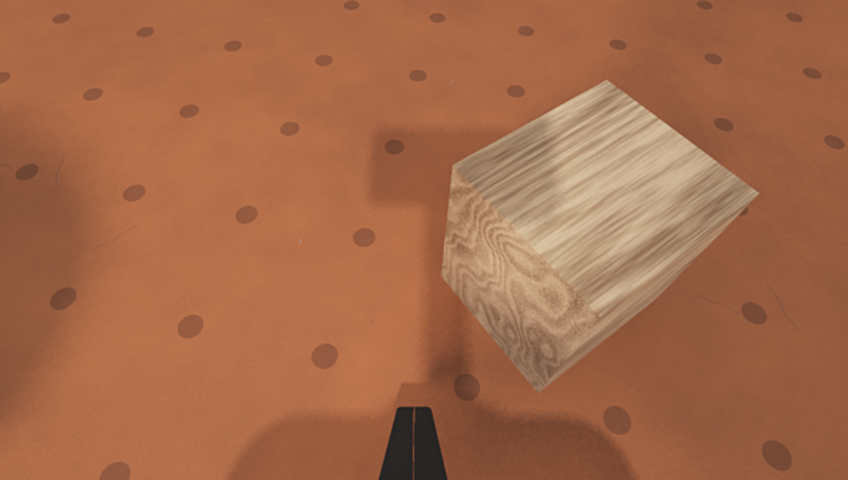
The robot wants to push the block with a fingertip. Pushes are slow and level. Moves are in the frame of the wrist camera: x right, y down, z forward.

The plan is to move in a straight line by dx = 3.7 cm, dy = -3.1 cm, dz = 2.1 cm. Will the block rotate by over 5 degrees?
No

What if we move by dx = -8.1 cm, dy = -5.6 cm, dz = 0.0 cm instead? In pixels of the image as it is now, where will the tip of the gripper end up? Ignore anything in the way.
(151, 229)

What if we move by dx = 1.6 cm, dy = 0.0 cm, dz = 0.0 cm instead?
(466, 411)
